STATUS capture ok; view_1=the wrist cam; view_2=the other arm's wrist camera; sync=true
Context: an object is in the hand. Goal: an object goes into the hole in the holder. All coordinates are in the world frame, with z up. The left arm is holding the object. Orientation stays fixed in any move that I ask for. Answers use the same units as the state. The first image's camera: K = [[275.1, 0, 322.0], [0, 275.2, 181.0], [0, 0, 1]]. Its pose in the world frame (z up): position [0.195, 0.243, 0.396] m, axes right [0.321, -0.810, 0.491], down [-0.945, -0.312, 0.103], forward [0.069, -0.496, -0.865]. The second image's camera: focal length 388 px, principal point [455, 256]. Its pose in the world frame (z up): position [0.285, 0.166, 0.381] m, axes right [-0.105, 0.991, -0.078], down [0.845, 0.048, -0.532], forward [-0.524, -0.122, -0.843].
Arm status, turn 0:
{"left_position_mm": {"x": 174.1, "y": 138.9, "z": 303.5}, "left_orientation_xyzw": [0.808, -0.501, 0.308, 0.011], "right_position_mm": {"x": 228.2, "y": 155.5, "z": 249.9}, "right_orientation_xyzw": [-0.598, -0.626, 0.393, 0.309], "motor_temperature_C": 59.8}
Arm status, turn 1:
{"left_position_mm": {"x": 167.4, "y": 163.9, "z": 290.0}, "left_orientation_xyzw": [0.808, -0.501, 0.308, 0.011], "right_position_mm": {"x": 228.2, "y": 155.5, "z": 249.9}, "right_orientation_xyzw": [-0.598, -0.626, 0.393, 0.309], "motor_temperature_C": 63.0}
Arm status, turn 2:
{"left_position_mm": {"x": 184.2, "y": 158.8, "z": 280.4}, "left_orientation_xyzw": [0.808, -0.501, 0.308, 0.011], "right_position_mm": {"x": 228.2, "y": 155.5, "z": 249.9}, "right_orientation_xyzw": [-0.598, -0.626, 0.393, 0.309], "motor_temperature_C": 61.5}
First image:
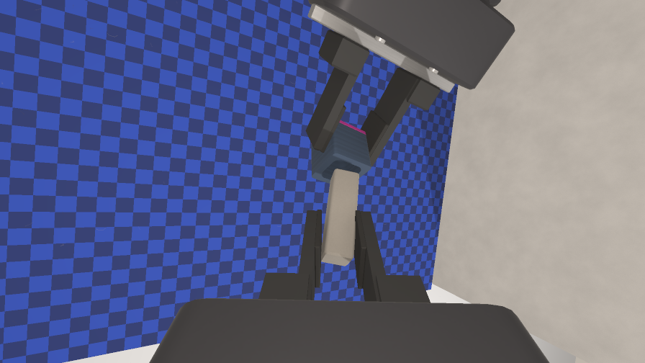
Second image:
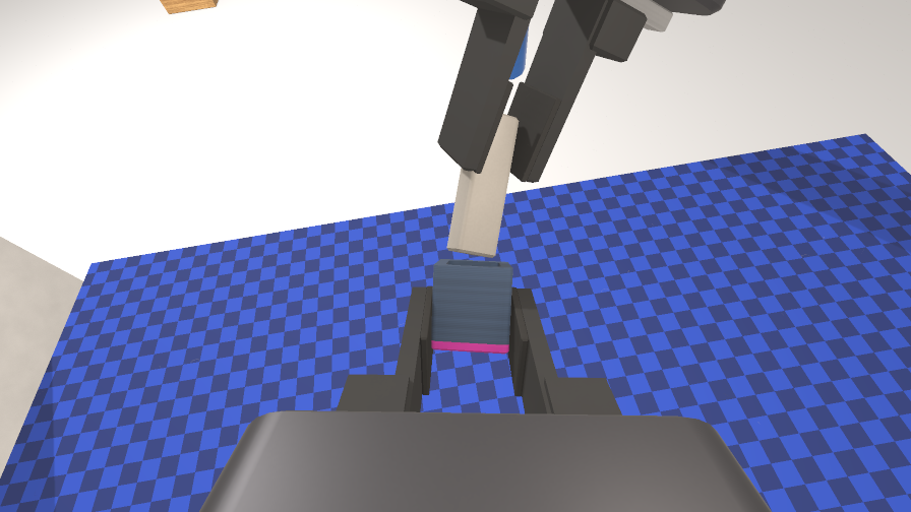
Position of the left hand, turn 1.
{"x": 167.4, "y": 163.9, "z": 290.0}
